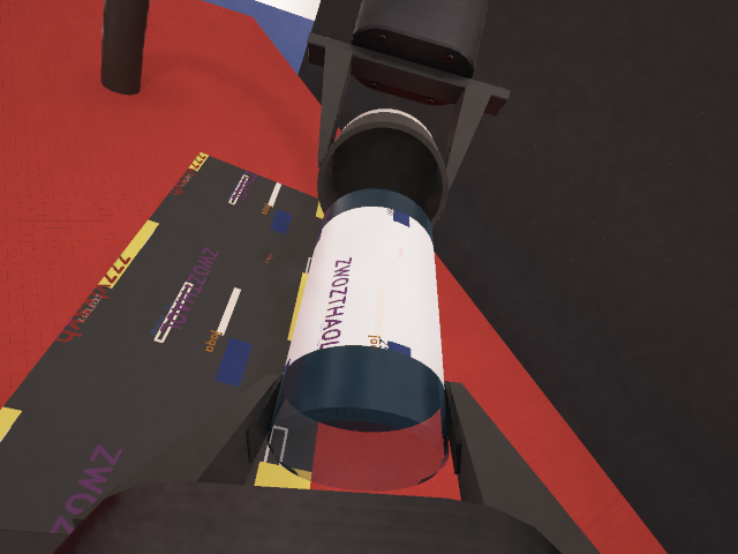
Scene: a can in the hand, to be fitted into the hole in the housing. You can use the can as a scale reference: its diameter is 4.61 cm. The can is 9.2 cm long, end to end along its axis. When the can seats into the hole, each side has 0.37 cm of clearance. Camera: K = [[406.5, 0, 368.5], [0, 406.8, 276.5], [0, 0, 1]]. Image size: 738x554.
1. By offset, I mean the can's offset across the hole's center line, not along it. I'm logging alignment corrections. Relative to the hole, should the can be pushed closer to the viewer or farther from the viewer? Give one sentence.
It should be pushed closer to the viewer.

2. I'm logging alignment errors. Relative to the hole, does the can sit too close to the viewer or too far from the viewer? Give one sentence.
It sits too far from the viewer.

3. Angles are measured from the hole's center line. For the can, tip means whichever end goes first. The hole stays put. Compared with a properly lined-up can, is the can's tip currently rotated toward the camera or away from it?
The tip is rotated 15.4° toward the camera.

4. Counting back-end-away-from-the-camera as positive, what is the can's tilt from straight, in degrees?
15.4 degrees
